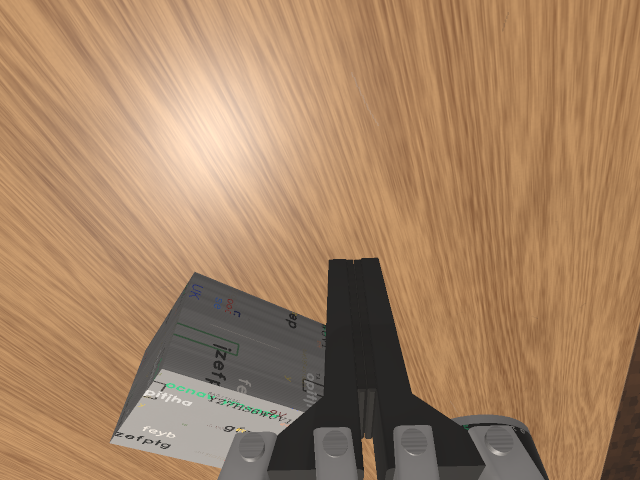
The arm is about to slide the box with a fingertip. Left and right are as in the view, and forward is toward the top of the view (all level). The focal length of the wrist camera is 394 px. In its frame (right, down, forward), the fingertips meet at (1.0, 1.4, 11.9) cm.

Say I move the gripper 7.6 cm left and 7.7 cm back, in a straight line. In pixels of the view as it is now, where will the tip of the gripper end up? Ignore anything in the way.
(164, 411)

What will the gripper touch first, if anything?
The box

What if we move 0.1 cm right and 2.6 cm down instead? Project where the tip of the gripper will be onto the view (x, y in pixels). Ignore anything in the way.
(351, 232)

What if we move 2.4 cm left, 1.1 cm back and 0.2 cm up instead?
(275, 314)

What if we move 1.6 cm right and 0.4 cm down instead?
(403, 275)

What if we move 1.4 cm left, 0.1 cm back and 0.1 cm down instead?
(305, 286)

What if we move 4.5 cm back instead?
(346, 368)
